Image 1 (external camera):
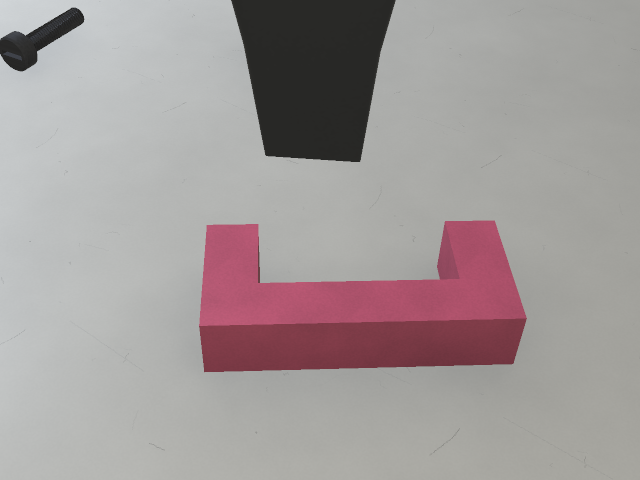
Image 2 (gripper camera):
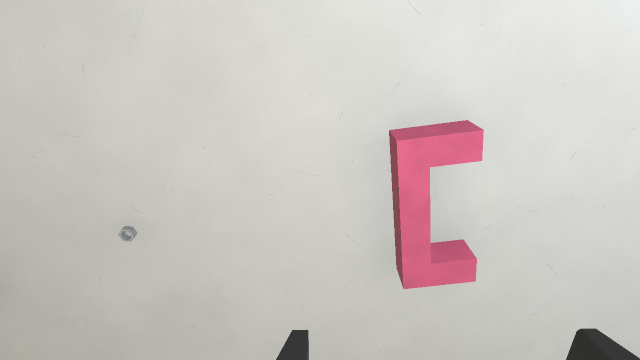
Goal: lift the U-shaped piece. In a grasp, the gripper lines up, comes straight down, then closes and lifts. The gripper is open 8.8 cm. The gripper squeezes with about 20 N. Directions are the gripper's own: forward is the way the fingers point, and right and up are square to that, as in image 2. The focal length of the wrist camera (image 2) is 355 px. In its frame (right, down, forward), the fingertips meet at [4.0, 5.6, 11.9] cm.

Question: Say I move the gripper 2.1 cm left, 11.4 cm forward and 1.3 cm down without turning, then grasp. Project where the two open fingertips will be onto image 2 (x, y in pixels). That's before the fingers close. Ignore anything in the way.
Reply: [279, 216] and [415, 215]

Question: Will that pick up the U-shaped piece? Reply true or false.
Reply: false
